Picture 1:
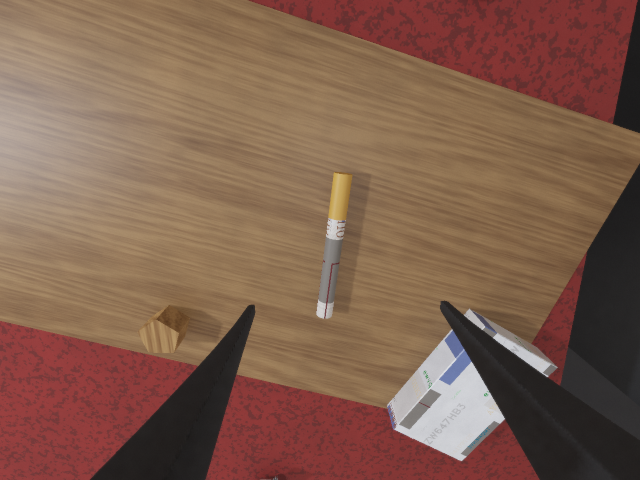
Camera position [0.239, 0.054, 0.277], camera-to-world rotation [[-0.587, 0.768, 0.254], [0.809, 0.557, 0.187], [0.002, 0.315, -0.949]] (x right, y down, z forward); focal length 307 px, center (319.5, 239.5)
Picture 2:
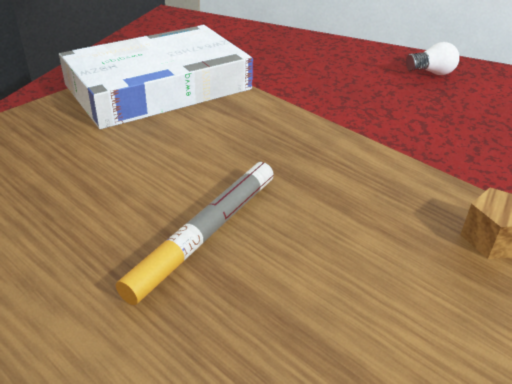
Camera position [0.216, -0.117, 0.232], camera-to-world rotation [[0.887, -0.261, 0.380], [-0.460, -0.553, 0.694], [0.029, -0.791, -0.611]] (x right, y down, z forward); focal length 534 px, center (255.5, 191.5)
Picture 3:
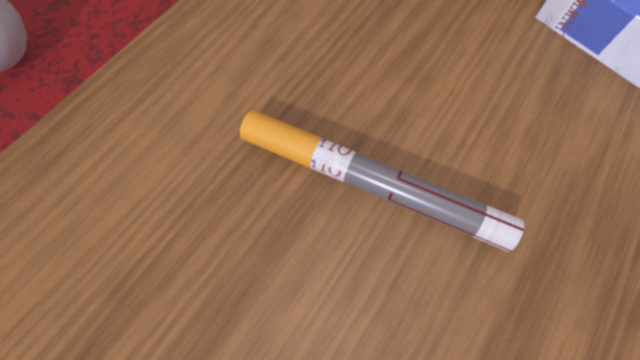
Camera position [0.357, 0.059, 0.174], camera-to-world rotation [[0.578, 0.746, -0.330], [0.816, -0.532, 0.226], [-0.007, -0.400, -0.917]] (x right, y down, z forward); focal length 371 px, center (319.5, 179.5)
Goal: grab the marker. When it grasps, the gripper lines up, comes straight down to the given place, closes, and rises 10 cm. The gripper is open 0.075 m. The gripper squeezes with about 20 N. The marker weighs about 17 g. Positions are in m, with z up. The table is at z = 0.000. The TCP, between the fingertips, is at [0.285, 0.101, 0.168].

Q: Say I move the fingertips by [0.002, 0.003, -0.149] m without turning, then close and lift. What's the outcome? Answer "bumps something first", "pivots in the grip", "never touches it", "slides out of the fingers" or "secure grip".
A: never touches it

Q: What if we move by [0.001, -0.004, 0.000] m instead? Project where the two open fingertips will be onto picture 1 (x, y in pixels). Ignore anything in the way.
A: [245, 304] and [431, 300]

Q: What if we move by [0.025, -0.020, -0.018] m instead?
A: [198, 304] and [358, 301]
